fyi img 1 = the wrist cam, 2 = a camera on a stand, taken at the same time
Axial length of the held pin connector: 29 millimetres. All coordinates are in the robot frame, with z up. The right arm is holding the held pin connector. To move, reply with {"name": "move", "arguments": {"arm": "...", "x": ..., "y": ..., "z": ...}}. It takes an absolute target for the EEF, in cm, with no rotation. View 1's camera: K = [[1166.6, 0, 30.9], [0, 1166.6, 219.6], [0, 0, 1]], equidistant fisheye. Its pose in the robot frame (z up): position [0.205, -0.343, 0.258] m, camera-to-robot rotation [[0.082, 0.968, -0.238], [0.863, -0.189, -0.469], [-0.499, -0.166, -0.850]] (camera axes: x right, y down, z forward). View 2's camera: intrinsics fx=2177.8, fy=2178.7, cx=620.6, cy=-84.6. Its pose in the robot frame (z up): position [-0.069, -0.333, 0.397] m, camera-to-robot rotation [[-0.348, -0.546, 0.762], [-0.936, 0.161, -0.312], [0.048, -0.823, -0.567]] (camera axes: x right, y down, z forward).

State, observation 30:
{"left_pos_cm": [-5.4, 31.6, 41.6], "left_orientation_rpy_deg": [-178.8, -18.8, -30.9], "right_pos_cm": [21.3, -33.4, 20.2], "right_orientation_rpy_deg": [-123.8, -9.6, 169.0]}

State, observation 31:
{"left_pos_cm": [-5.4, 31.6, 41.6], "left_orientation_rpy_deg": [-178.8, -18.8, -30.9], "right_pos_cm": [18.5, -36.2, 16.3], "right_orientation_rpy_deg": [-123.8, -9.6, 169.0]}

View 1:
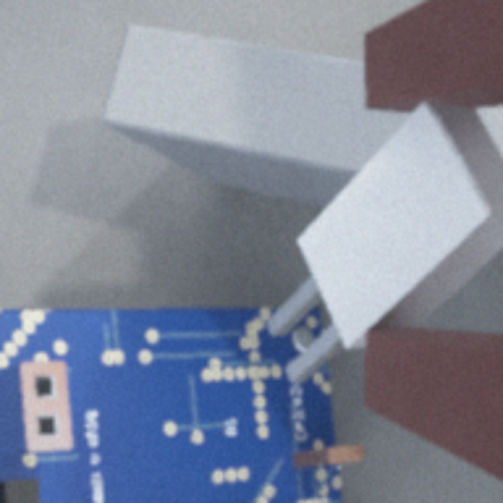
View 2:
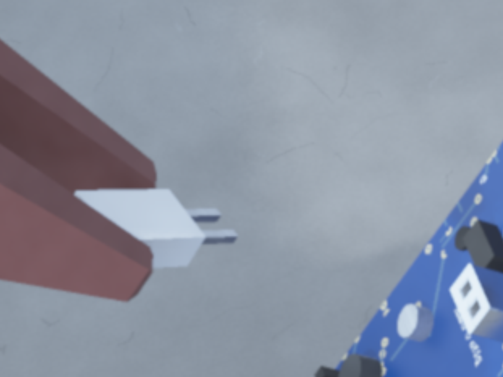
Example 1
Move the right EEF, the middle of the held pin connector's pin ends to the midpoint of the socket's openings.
{"name": "move", "arguments": {"arm": "right", "x": 18.4, "y": -40.3, "z": 13.5}}

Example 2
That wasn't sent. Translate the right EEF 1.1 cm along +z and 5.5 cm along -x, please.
{"name": "move", "arguments": {"arm": "right", "x": 13.0, "y": -36.2, "z": 17.4}}

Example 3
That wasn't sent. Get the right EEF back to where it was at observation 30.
{"name": "move", "arguments": {"arm": "right", "x": 21.3, "y": -33.4, "z": 20.2}}

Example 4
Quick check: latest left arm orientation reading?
[-178.8, -18.8, -30.9]
